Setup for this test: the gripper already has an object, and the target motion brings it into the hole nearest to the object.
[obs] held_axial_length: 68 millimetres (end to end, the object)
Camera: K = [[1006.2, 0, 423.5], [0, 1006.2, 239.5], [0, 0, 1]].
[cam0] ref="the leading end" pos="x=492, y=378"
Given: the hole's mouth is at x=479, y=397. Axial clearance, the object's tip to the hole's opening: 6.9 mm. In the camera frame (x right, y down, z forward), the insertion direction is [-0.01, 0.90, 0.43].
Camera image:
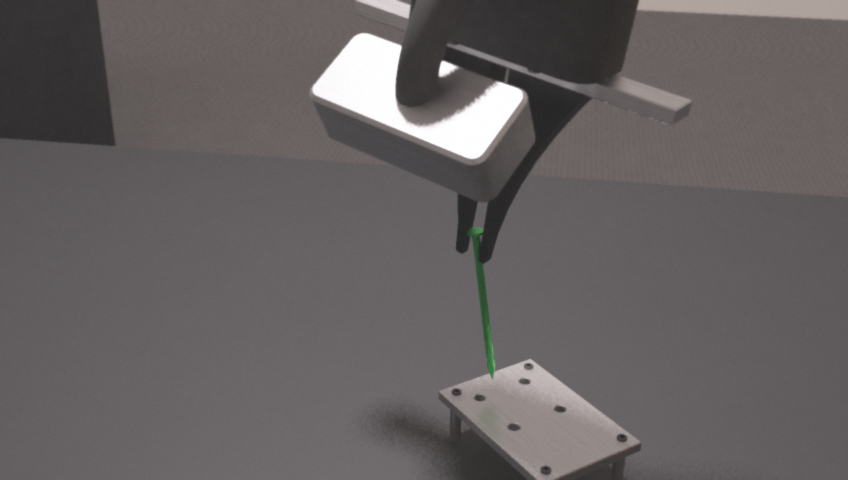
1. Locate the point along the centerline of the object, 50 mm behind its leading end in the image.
x=480, y=272

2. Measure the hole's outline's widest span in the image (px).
12 px

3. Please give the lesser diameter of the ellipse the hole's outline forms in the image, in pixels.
7 px

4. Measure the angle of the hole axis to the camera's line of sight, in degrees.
55 degrees

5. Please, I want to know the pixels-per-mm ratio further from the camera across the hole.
1.4

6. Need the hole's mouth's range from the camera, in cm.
43.2 cm

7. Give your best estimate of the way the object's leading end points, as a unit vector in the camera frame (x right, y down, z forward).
[0.13, 0.92, 0.38]

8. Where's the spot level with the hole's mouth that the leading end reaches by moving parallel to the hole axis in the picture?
x=491, y=392

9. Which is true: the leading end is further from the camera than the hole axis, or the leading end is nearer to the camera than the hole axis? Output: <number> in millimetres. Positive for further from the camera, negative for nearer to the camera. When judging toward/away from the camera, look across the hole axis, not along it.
+4.3

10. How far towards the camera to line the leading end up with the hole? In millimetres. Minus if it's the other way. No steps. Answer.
+4.3

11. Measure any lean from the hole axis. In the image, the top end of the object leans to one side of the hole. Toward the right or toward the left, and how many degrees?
Toward the left, 8°

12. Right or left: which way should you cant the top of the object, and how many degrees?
Right, 8 degrees

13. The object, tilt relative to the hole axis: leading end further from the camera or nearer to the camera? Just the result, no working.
nearer

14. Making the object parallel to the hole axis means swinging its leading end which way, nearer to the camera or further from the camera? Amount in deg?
further, 3 degrees
